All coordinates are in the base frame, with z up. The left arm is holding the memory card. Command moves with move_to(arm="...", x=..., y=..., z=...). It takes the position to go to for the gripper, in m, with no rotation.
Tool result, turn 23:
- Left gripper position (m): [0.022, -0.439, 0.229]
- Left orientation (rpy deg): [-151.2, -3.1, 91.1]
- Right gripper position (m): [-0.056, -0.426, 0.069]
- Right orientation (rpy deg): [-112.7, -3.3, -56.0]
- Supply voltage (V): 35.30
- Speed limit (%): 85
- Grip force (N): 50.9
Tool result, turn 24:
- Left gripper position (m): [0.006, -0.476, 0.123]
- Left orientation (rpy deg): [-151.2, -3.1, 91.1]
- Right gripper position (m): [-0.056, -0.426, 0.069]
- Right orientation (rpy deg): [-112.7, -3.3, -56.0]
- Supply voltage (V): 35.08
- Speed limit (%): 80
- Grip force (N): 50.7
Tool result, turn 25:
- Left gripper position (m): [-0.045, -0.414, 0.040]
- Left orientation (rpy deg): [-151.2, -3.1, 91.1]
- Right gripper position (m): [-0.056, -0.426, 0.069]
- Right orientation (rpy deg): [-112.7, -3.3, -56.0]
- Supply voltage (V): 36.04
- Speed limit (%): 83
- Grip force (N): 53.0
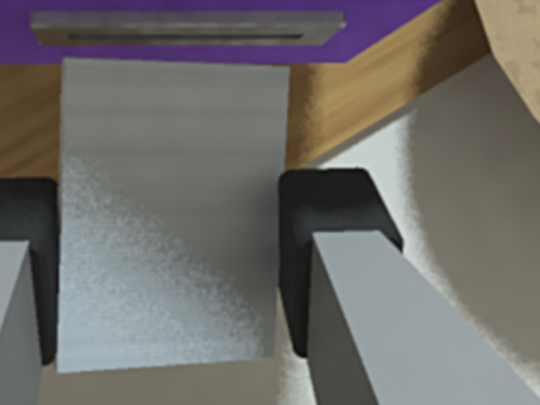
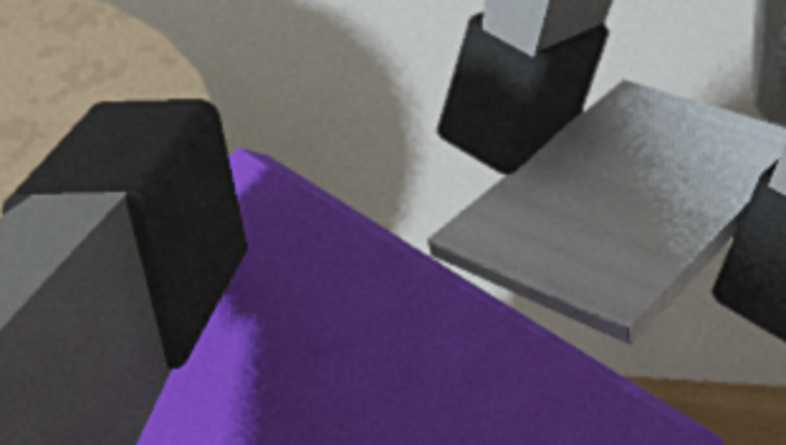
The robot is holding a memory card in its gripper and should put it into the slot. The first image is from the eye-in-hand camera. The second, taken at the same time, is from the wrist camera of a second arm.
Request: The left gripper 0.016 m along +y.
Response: move_to(arm="left", x=-0.045, y=-0.398, z=0.040)
